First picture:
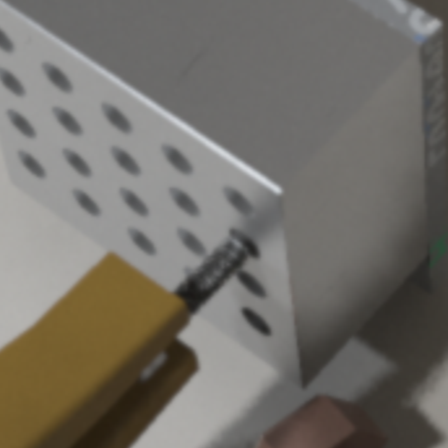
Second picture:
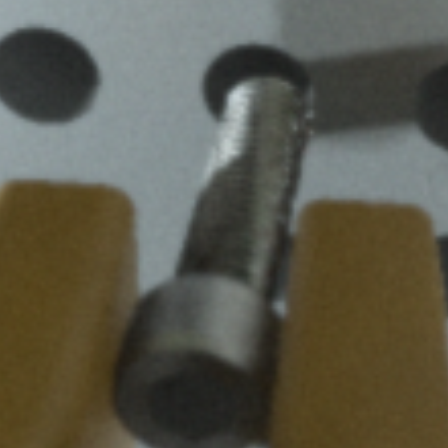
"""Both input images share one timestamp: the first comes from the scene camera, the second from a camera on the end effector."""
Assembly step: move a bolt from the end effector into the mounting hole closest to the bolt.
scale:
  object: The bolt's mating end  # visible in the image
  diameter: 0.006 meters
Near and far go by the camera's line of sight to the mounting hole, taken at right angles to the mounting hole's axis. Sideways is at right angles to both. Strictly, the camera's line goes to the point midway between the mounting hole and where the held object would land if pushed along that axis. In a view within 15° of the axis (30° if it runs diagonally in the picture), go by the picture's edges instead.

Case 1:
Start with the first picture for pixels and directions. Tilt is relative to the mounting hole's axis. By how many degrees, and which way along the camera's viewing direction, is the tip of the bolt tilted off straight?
2.3° away from the camera
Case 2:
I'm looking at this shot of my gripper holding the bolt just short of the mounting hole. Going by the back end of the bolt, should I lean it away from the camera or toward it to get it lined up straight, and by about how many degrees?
Away from the camera, 2.3°
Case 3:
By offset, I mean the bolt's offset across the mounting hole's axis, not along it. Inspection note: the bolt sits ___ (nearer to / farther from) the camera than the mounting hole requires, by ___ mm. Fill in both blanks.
Farther from, 1 mm
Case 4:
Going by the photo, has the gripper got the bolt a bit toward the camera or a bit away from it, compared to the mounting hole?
A bit away from the camera, 1 mm.
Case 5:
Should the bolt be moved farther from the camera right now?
No
